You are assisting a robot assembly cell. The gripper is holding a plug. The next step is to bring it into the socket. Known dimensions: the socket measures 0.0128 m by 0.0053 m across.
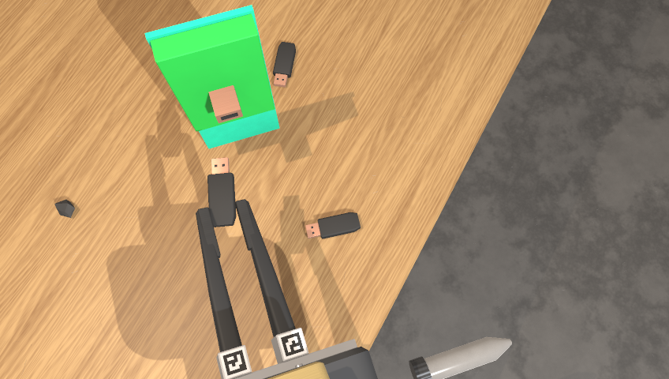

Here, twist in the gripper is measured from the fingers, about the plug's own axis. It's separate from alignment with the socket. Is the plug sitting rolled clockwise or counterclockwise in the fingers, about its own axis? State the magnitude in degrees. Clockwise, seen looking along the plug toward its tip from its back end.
Hard to tell from this view: somewhere between 9.0 degrees counterclockwise and 37.0 degrees counterclockwise. A closer look or another angle would help.
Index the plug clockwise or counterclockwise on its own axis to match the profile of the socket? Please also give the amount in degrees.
Unclear from this view: probably between 5.0 degrees clockwise and 23.0 degrees counterclockwise. A closer look or another angle would help.
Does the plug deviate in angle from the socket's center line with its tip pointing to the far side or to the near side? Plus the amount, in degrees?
near side, 6.2 degrees
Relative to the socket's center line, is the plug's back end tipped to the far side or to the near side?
far side
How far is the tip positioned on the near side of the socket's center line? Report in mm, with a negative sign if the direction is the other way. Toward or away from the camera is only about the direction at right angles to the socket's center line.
-3
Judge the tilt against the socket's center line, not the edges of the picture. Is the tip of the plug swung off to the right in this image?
Yes.
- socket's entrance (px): (229,116)
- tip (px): (220,158)
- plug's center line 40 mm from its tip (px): (222,213)
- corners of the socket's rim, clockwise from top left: (220,117), (237,112), (238,115), (221,120)
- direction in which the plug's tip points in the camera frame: [-0.10, -0.97, 0.23]
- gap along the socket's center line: 29 mm
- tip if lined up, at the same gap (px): (239,151)
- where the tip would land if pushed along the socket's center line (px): (210,123)
